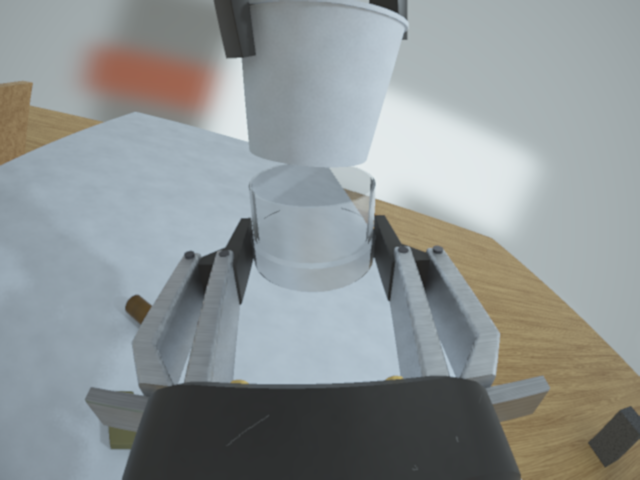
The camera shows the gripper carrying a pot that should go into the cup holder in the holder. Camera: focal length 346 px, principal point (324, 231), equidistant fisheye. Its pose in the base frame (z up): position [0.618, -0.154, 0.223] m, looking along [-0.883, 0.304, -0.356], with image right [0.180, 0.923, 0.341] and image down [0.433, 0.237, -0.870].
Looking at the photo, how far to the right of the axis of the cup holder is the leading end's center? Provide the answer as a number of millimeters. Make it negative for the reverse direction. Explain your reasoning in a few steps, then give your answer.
Leading end at (308, 151), cup holder at (312, 180)
Gap along the axis ≈ 13.1 mm
Pushed straight in, it lands at (308, 178)
Its miss has a component of 3.3 px to the left
Scale that way ≈ 2.14 px/mm
Offset = 3.3 / 2.14 = 1.5 mm
Answer: -1.5
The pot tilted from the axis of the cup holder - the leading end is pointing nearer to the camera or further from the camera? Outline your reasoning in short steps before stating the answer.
If it were straight, the pot would be seen about 74° from end-on
It's seen about 78° from end-on
Its back end leans 78 - 74 = 4° further from the camera, so its leading end points nearer to the camera
Answer: nearer
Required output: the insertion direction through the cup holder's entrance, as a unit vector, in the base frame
[-0.06, 0.36, -0.93]
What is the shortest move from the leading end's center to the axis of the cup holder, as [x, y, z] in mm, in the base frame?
[2.6, 1.2, 0.3]
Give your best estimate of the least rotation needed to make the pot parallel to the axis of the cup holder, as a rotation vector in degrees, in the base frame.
[7, 3, 1]
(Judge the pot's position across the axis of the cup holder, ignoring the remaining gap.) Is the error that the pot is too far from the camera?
Yes
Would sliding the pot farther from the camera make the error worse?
Yes
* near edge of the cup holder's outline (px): (313, 206)
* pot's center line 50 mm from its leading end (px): (319, 42)
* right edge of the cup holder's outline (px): (372, 179)
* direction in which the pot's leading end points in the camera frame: [-0.10, 0.90, 0.42]
